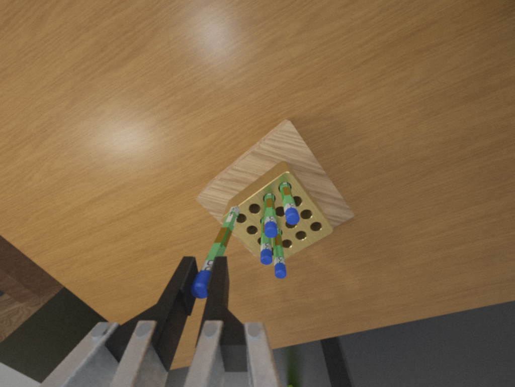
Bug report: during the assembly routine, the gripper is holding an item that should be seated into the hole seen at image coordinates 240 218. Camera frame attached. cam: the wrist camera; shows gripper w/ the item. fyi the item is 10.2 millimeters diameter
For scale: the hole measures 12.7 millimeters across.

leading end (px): x=237, y=205
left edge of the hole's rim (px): x=235, y=217
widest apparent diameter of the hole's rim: 11 px
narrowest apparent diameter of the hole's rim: 9 px
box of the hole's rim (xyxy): [235, 213, 246, 223]
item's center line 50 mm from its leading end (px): x=225, y=233
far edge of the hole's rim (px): x=239, y=223
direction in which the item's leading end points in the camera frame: [0.08, -0.36, 0.93]
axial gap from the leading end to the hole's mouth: 13.9 mm
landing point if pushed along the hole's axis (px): x=239, y=198
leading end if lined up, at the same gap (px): x=239, y=225
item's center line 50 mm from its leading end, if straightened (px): x=228, y=236
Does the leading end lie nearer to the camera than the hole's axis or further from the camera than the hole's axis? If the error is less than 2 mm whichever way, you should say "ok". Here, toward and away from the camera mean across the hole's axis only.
nearer
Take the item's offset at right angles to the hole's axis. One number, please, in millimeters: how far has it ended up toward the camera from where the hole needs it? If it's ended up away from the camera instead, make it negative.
+23.9 mm
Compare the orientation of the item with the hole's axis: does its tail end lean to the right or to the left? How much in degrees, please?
left, 3°
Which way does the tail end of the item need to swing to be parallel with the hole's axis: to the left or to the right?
right
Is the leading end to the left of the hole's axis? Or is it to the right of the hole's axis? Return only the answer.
left
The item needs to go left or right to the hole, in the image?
Right
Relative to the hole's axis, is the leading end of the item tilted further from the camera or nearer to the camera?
further
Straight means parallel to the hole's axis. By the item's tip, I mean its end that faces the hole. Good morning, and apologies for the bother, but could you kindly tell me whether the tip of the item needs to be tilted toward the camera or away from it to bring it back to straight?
Toward
